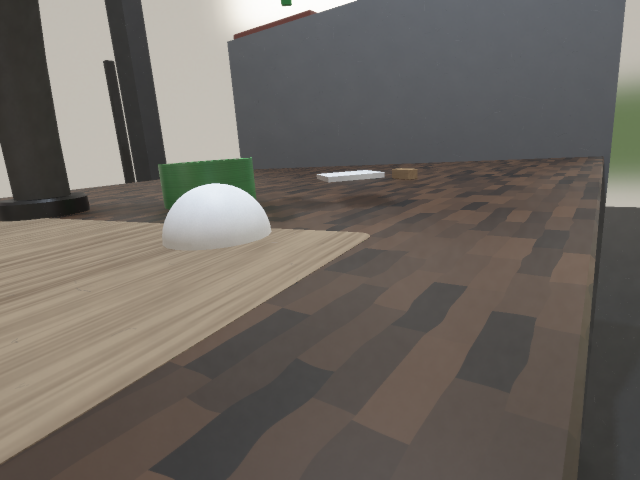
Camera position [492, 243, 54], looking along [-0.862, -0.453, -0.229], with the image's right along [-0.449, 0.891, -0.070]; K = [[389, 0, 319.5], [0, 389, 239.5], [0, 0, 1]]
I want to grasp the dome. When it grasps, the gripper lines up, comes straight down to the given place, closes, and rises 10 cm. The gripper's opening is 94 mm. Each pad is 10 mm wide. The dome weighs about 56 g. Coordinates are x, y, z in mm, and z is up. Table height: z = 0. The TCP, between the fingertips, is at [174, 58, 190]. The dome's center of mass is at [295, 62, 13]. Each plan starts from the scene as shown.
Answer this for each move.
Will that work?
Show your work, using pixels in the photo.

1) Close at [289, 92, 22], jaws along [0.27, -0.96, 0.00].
Open fingertips: [190, 205] and [328, 199]
Their height above the table: 22 mm
Way in: a finger hits the dome at [189, 191].
Answer: No.

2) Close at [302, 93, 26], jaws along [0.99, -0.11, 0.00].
Open fingertips: [181, 212] and [291, 189]
Their height above the table: 26 mm
Way in: clear.
Between the pads: nothing. They close 3 mm short of it.
Answer: No.
